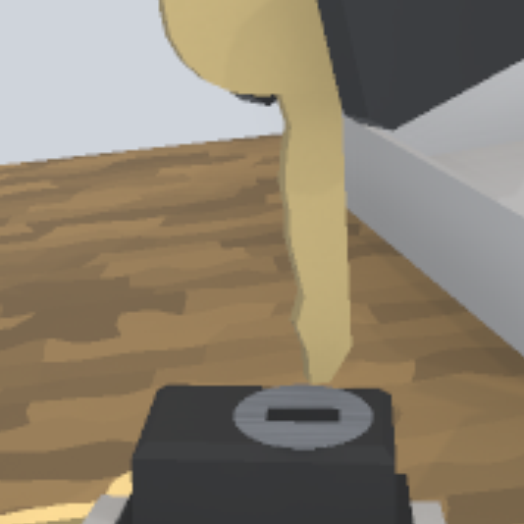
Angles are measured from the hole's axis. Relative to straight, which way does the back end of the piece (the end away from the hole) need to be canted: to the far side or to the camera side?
Camera side
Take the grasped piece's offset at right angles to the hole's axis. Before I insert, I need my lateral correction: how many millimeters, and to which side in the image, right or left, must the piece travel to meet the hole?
1.2 mm, left
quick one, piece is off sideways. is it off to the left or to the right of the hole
to the right
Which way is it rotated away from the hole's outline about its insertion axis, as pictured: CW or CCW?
CCW
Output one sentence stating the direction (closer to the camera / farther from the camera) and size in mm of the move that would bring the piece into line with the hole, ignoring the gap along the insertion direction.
Move it 6.3 mm closer to the camera.
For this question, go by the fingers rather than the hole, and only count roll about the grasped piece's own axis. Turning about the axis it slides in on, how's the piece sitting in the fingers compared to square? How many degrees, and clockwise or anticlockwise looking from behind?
31 degrees clockwise
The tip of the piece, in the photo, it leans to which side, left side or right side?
right
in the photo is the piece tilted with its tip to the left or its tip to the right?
right
